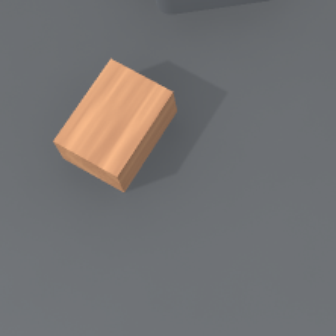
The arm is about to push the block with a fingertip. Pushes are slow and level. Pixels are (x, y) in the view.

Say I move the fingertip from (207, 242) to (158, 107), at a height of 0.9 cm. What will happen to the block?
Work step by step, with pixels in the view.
In the view, it goes mostly up.
The center of mass is at (117, 125).
The push's line passes right of the center of mass.
Pushing up, right of the center of mass, turns it counterclockwise.
Answer: It slides, and turns counterclockwise by about 30° (seen from above).
